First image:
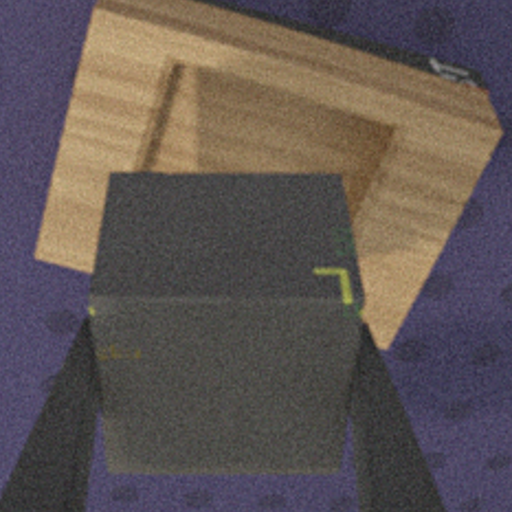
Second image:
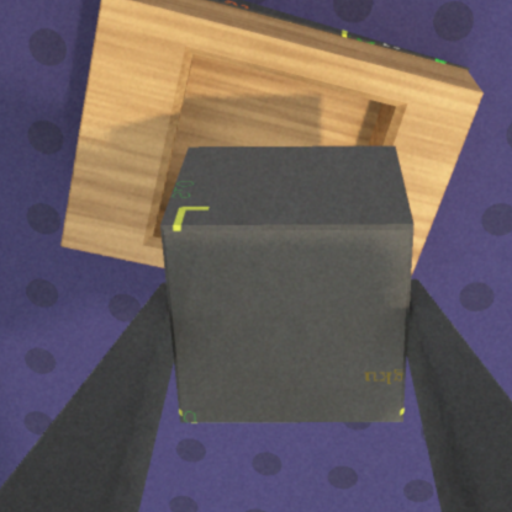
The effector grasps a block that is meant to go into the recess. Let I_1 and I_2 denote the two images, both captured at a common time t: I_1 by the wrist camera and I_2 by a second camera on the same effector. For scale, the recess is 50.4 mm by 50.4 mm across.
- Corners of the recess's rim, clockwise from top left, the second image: (192, 56), (397, 109), (337, 280), (151, 240)
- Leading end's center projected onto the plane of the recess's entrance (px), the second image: (290, 182)
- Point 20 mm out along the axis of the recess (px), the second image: (270, 213)
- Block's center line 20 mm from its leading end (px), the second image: (291, 282)
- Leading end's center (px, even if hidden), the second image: (293, 235)

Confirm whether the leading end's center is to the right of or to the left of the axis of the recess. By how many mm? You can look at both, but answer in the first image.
5 mm left

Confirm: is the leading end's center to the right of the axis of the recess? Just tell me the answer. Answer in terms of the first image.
No
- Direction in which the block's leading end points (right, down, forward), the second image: [0.00, -0.45, 0.89]

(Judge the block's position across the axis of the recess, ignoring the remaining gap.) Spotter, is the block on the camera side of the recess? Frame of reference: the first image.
Yes

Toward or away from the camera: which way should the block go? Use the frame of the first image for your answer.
Away from the camera
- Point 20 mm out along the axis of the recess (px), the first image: (249, 246)
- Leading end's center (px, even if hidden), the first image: (224, 261)

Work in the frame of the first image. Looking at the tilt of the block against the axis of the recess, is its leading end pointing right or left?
Left

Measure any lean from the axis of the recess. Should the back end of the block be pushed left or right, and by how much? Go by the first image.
Left, 3°
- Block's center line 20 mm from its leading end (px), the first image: (224, 329)
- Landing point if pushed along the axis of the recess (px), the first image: (229, 186)
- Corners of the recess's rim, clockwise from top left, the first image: (173, 65), (397, 132), (318, 303), (117, 250)
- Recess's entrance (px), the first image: (251, 193)
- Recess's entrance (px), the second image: (270, 176)

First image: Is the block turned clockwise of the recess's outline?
No.

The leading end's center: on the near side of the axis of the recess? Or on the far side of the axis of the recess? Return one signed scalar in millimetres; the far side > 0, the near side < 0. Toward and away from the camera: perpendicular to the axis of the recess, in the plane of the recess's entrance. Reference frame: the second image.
2

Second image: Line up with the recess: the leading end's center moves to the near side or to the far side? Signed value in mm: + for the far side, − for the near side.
-2
